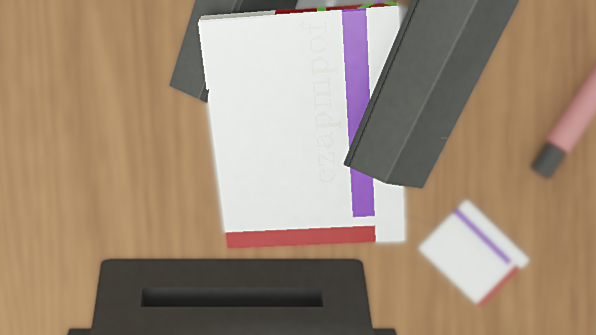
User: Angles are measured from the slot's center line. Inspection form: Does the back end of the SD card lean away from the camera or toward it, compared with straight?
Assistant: The back end leans 9° away from the camera.
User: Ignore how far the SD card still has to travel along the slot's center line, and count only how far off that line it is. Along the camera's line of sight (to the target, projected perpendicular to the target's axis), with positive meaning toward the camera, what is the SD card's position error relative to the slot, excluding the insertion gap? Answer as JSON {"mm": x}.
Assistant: {"mm": 0.9}
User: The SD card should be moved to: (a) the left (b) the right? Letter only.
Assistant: a
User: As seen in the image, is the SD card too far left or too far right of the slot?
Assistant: Too far right
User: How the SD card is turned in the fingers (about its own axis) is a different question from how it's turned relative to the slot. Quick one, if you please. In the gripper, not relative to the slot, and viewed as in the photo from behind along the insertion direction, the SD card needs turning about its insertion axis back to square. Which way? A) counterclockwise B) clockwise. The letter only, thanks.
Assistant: B
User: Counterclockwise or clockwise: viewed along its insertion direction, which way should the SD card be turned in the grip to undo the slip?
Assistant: It should be turned clockwise in the grip.
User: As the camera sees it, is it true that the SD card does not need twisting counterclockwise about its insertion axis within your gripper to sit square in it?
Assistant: Yes
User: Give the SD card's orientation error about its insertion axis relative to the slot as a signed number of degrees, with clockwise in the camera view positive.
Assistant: 5°
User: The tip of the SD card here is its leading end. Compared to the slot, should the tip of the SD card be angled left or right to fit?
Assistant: Left.
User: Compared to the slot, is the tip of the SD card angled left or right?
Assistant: Right.
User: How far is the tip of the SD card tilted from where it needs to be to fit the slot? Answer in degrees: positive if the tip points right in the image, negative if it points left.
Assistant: +7°
